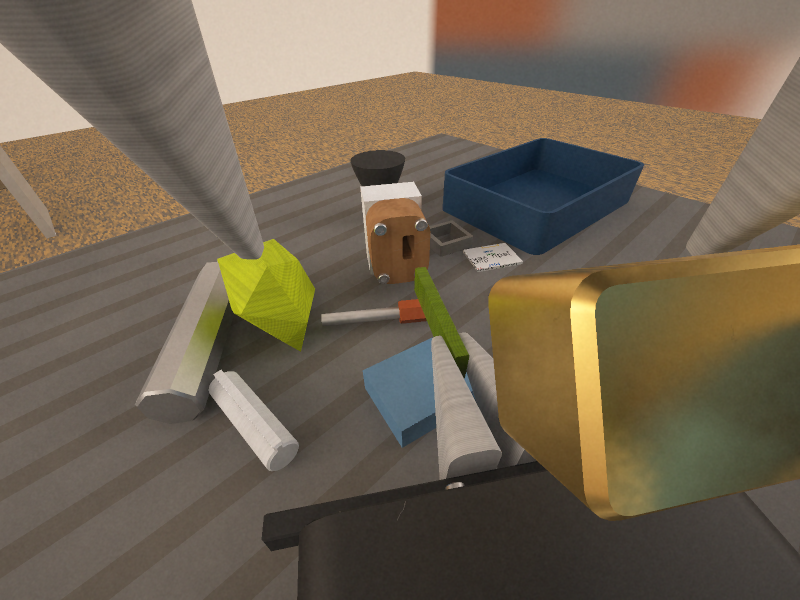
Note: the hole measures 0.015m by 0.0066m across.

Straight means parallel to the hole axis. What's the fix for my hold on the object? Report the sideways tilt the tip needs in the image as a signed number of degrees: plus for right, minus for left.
2°
